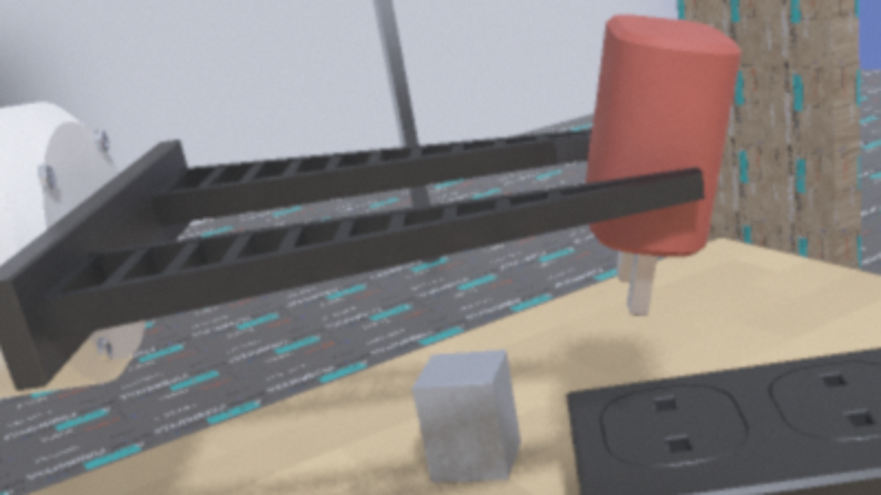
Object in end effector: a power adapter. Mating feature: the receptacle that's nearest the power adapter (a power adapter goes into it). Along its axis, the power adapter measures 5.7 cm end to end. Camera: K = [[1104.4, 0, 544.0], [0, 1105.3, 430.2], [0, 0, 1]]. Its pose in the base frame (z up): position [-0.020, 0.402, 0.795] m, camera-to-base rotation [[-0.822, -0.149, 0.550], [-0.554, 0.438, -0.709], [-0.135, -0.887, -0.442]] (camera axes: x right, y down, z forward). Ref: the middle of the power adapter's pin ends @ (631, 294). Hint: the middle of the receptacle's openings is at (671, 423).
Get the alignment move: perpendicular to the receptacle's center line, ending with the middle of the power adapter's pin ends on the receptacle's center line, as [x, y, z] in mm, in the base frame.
[-5.0, -4.1, 0.0]

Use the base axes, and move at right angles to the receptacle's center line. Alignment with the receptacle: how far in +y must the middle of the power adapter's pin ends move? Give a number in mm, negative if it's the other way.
-4.1

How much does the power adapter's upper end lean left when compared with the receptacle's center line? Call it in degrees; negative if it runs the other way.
-14

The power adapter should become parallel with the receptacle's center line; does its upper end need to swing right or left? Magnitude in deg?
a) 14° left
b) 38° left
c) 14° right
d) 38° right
a

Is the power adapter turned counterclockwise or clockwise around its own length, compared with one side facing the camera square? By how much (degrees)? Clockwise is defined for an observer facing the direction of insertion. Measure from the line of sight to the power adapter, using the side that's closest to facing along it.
Counterclockwise, 10°

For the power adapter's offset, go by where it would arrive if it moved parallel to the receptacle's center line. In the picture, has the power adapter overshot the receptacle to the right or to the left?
It has overshot to the left.

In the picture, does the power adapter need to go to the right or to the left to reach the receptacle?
It needs to go to the right.

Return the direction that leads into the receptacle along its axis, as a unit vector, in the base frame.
[0.00, 0.00, -1.00]

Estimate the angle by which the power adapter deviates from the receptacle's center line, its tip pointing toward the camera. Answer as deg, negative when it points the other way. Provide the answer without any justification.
1

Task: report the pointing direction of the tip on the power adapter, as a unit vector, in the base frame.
[0.20, 0.14, -0.97]

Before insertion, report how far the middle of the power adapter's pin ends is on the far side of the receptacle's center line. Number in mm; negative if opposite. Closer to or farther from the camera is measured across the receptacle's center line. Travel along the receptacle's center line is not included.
-0.9

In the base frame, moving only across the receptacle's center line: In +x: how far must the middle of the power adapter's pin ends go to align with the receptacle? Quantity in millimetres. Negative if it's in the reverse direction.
-5.0
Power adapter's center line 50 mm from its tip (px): (666, 64)
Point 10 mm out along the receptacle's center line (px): (668, 385)
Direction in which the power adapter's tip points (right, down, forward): [-0.11, 0.89, 0.44]

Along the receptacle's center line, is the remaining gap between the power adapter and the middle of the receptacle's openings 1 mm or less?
No
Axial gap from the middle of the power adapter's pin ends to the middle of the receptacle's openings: 33.8 mm
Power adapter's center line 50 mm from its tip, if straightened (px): (606, 65)
